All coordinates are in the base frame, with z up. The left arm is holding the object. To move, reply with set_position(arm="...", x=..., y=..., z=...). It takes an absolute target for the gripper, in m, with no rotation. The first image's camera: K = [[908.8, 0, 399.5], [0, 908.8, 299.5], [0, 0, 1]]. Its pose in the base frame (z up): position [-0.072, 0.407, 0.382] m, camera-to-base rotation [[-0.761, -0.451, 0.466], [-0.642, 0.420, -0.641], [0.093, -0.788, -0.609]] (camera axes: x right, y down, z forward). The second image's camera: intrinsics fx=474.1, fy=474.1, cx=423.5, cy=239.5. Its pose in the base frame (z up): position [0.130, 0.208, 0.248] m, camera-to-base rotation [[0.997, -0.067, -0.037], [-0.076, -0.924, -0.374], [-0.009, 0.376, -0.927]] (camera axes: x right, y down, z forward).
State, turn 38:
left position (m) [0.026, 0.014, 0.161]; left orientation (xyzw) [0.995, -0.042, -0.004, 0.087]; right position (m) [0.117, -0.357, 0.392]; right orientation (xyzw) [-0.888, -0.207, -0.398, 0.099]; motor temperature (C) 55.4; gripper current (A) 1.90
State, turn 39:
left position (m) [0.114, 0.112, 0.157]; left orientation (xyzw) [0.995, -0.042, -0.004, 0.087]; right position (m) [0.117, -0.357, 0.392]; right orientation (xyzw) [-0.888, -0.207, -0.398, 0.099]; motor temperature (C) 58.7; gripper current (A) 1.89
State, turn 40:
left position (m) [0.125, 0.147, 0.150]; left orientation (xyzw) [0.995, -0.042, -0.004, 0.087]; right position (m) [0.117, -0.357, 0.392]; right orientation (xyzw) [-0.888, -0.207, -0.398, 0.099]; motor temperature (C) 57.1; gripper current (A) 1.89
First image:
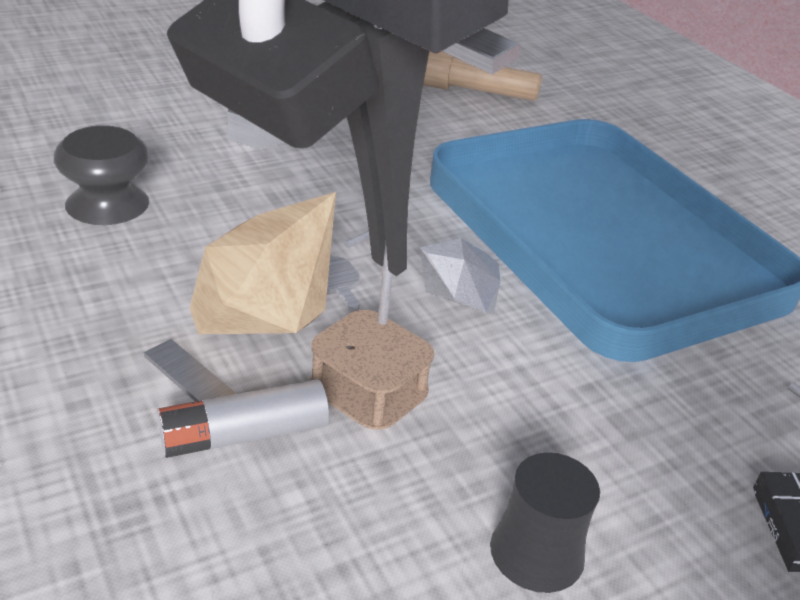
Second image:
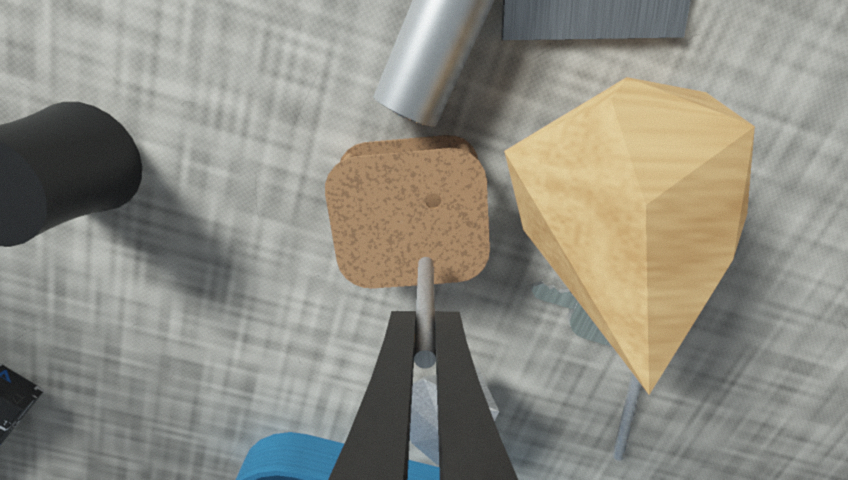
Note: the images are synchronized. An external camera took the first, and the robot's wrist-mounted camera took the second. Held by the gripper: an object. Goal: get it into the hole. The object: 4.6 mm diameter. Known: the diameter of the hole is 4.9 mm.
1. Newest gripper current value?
1.89 A
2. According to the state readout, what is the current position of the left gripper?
[0.125, 0.147, 0.150]
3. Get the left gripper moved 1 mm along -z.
set_position(arm="left", x=0.125, y=0.147, z=0.149)
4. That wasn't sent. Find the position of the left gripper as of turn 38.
[0.026, 0.014, 0.161]
